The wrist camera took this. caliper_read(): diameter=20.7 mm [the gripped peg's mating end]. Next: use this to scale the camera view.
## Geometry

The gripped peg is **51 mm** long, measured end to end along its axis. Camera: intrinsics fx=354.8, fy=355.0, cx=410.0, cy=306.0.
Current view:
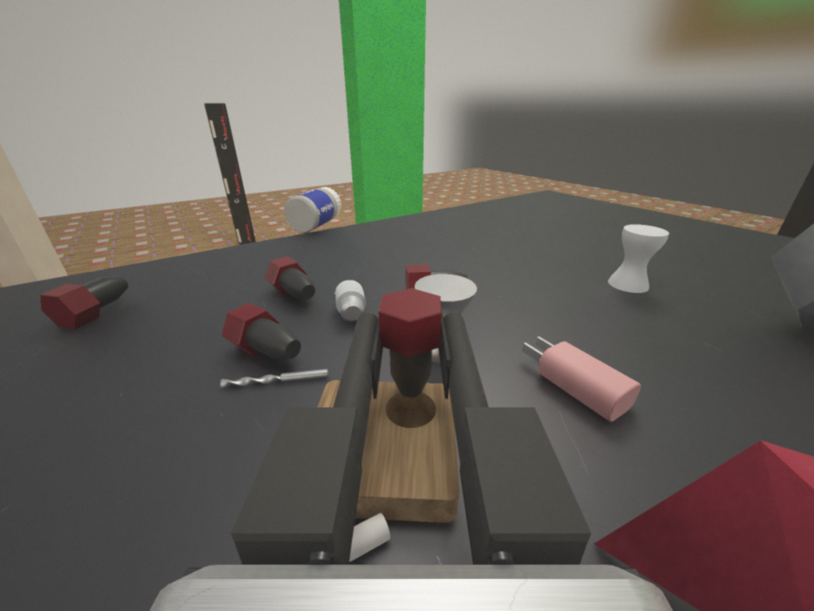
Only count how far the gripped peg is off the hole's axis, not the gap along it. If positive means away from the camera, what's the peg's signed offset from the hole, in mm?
+13.3 mm
